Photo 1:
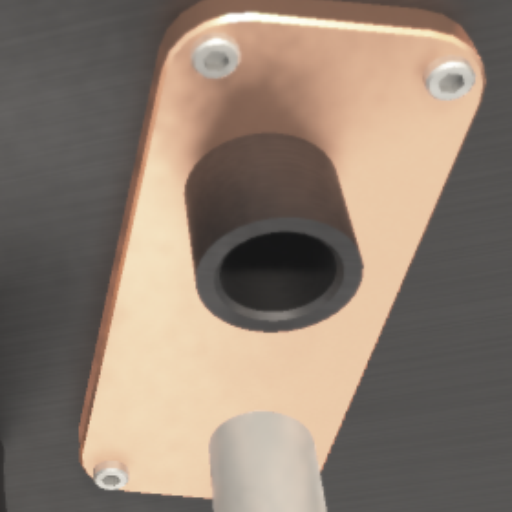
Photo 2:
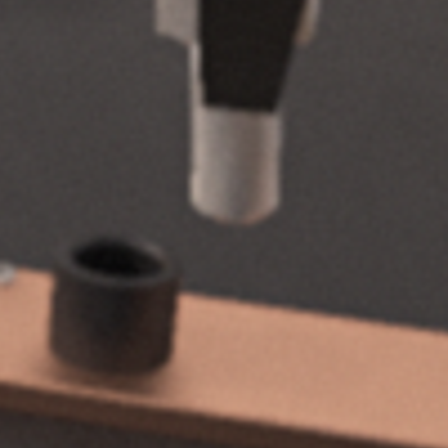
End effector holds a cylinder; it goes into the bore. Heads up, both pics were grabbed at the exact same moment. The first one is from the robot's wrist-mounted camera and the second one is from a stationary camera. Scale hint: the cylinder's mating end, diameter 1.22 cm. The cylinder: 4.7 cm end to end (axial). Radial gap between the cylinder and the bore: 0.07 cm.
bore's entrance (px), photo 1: [278, 277]
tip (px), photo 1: [260, 440]
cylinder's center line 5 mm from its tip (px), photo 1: [264, 475]
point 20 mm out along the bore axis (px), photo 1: [308, 421]
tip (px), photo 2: [235, 207]
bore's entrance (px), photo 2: [118, 257]
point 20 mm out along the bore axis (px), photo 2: [131, 133]
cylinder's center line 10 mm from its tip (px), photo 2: [236, 145]
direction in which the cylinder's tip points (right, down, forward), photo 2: [0.04, 0.91, 0.42]
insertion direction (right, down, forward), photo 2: [-0.06, 0.92, 0.38]
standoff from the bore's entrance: 11 mm
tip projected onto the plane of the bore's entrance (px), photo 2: [227, 274]
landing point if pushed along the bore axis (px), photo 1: [248, 367]

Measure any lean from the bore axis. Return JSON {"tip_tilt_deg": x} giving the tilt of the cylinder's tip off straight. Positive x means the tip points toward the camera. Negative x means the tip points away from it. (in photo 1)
{"tip_tilt_deg": -5.7}

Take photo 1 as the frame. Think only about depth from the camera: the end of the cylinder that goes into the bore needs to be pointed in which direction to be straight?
Toward the camera

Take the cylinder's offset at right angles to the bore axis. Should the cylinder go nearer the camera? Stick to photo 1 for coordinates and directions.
Yes

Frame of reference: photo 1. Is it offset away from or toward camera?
Away

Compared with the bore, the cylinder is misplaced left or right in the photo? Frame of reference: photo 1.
Left

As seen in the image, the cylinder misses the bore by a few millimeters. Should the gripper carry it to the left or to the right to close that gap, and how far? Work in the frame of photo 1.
To the right, 6 mm
